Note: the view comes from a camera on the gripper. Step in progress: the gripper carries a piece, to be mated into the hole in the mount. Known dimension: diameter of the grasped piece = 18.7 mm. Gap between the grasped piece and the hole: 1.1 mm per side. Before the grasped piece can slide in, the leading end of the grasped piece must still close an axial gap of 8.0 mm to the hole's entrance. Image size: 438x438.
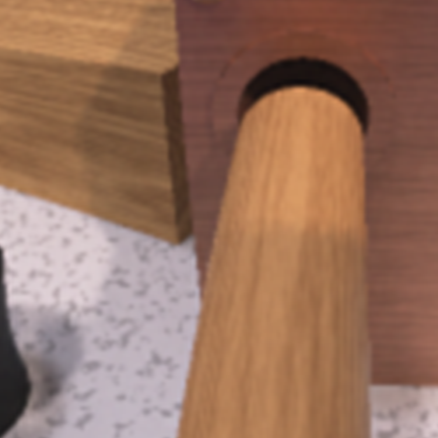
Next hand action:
It's lined up and straight, so guide it straight in.
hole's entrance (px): (303, 116)
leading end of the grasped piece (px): (300, 143)
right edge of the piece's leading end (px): (362, 149)
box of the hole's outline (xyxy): [237, 57, 369, 171]
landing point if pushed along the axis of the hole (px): (302, 119)
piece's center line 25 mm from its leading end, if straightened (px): (290, 237)
